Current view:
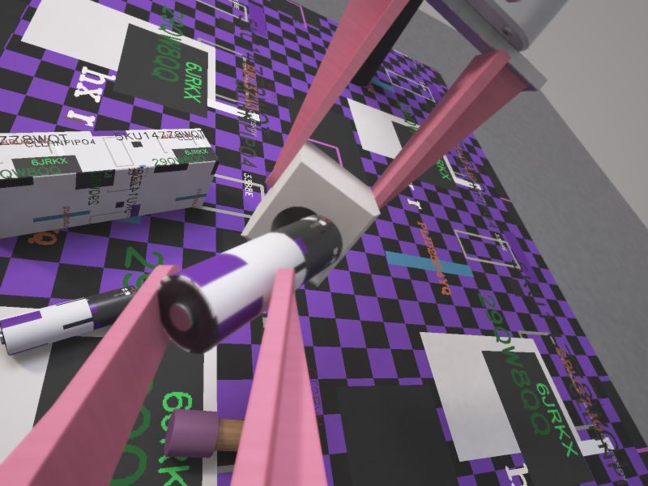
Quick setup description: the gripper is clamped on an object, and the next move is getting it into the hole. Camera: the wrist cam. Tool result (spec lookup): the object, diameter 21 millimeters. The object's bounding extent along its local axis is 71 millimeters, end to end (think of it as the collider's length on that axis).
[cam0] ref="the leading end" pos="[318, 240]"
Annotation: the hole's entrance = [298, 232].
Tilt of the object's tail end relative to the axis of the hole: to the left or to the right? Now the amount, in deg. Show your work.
Leading end at [318, 240]
50 mm back along its center line: [236, 286]
If it were straight, that would be at [314, 307]
The difference has a component of 80.6 px to the left
At about 3.56 px/mm, that's 80.6 / 3.56 = 22.6 mm
Its tail end leans asin(22.6 / 50) = 27° that way, so its leading end points to the right
So: left, 27°

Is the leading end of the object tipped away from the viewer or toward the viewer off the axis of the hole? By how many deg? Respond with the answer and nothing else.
0°

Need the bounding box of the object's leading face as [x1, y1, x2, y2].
[296, 214, 343, 265]

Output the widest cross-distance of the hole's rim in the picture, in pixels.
55 px

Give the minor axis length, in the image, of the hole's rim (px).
51 px

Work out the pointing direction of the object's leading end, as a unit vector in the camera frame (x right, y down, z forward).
[0.46, -0.27, 0.85]

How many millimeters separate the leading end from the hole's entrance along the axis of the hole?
8.1 mm

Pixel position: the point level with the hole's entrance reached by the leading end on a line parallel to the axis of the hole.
[319, 233]
